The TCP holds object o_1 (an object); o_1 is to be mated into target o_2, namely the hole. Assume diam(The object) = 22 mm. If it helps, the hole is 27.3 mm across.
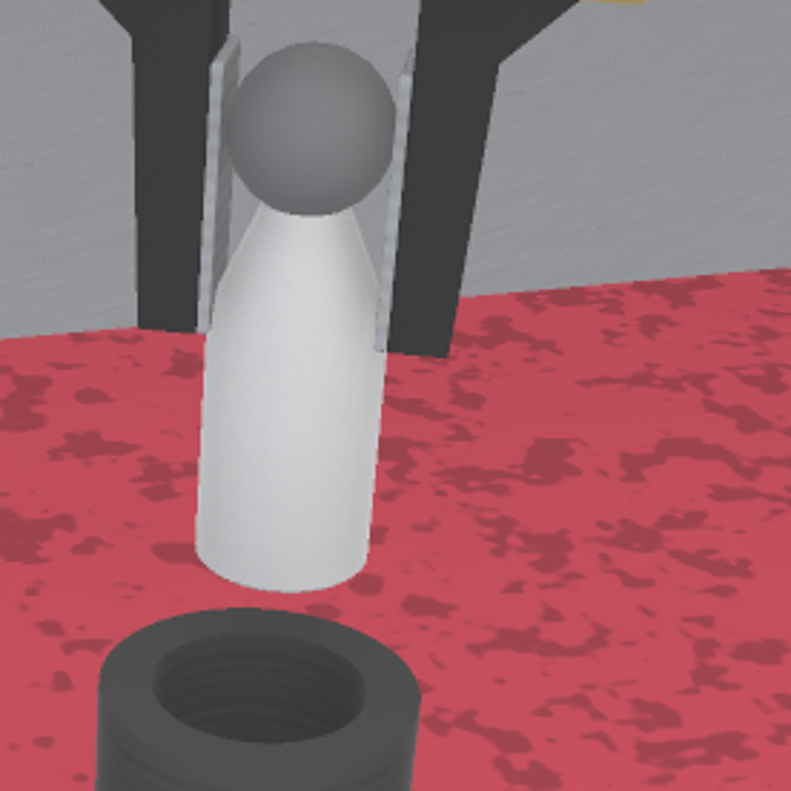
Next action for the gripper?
Shift the object 0.0137 m nearer to the camera. Then push it straight in.
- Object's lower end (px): (281, 551)
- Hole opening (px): (259, 685)
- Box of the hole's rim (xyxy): [151, 632, 367, 743]
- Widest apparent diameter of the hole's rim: 216 px
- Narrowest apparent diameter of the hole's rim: 109 px
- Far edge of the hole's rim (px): (263, 632)
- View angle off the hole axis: 59°
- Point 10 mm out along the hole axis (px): (264, 616)
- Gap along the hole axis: 0.0121 m
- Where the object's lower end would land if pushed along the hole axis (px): (275, 633)
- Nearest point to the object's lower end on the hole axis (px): (265, 601)
